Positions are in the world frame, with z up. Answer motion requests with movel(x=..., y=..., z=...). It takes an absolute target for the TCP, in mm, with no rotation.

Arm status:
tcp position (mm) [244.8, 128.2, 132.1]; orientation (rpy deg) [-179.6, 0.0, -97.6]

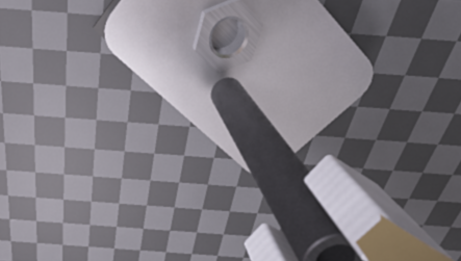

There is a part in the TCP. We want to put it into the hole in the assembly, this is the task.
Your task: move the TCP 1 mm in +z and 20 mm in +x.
movel(x=264.8, y=128.2, z=133.1)
